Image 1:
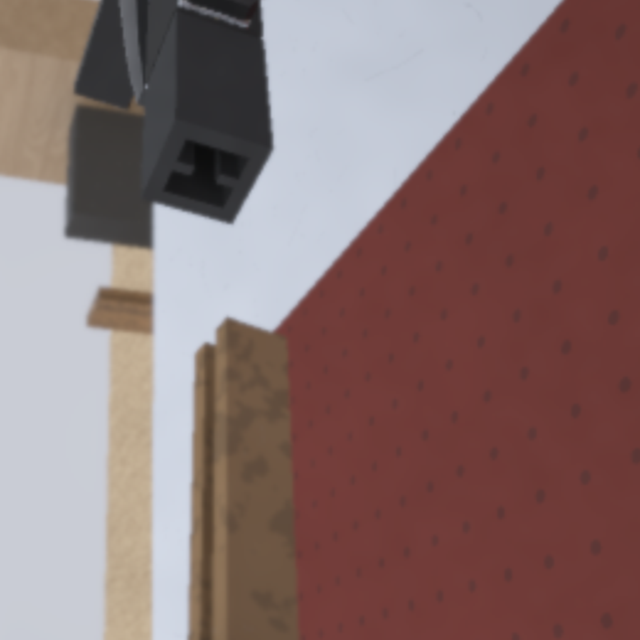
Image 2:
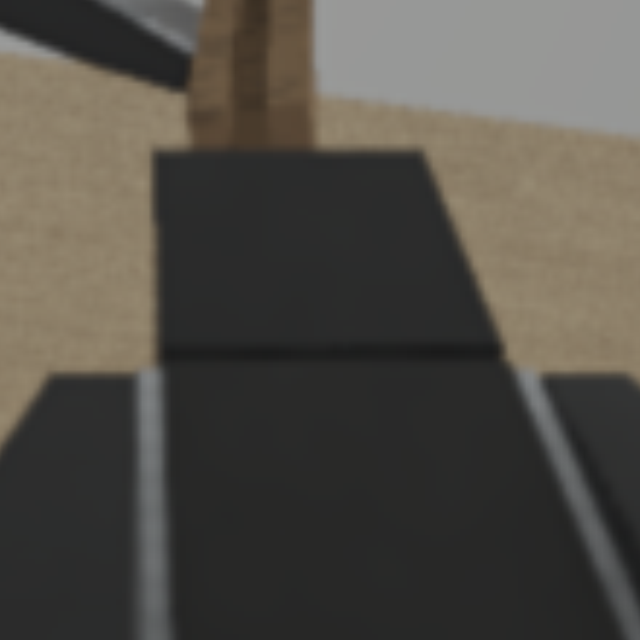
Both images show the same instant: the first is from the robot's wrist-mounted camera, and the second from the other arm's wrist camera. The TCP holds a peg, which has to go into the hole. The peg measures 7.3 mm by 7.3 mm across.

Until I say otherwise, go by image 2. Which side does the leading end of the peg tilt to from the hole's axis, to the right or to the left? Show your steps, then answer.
Leading end at [252, 165]
30 mm back along its center line: [260, 33]
If it were straight, that would be at [229, 32]
The difference has a component of 30.2 px to the right
At about 13.71 px/mm, that's 30.2 / 13.71 = 2.2 mm
Its tail end leans asin(2.2 / 30) = 4° that way, so its leading end points to the left
Answer: left

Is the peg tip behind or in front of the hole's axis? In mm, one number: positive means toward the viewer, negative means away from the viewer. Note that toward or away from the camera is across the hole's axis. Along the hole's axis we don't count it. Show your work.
Image 2: leading end at [252, 165], hole at [286, 276]
Image 1: leading end at [239, 345], hole at [205, 174]
Let g be the gap along the axis, d the offset away from image 2's camera, and s the offset to the right in image 2
s ≈ -0.7 mm
In image 2 it looks 6.8 mm out along the axis: 0.37 g - 0.93 d - 0.01 s = 6.8
In image 1 it looks 18.0 mm out along the axis: 0.63 g + 0.43 d + 0.65 s = 18.0
Solving: g = 27.0 mm, d = 3.4 mm
Answer: -3.4

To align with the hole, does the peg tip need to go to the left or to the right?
right
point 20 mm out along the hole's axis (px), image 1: [207, 290]
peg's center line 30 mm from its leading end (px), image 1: [241, 604]
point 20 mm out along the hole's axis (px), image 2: [261, 144]
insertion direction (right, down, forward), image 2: [-0.02, 0.17, -0.98]
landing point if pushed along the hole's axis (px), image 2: [284, 347]
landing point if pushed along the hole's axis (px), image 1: [232, 182]
